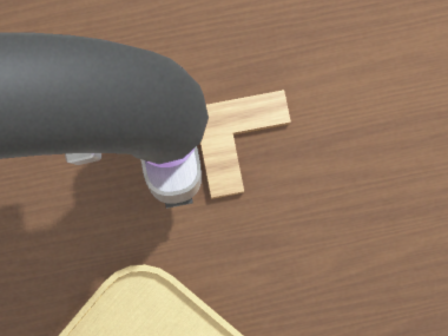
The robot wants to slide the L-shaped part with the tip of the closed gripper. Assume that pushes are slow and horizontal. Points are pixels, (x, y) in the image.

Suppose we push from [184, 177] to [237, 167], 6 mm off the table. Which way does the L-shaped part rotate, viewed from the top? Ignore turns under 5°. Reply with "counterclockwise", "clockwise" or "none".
counterclockwise

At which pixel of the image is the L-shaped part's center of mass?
[234, 135]

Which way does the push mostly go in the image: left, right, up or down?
right
